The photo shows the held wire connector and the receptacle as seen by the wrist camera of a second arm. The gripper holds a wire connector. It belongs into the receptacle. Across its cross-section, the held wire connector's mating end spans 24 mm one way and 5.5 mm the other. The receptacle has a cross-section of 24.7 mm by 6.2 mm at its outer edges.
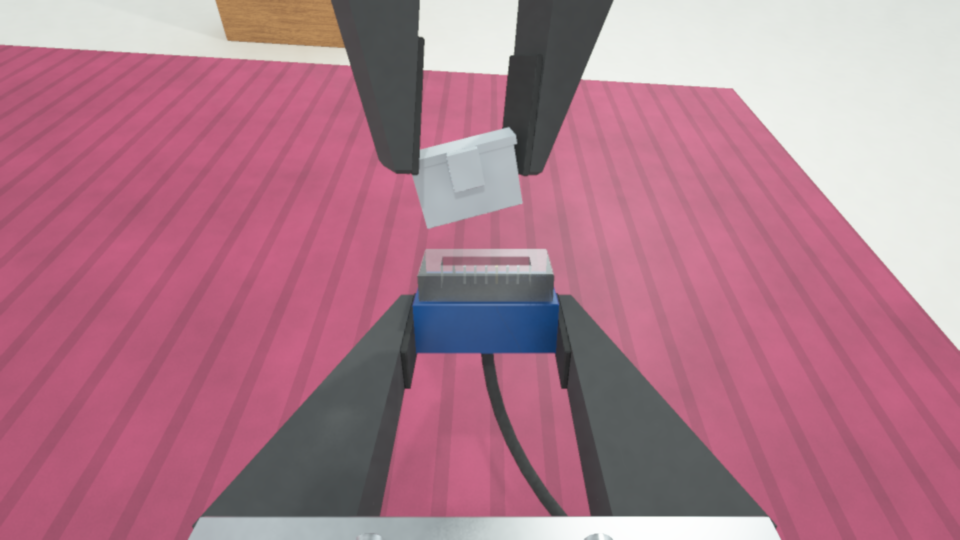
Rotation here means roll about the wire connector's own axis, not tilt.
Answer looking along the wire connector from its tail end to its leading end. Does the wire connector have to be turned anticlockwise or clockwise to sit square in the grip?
Anticlockwise

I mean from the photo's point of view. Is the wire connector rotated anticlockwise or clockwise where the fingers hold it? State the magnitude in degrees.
Clockwise, 14 degrees

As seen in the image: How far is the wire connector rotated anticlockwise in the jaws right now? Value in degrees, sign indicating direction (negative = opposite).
-14
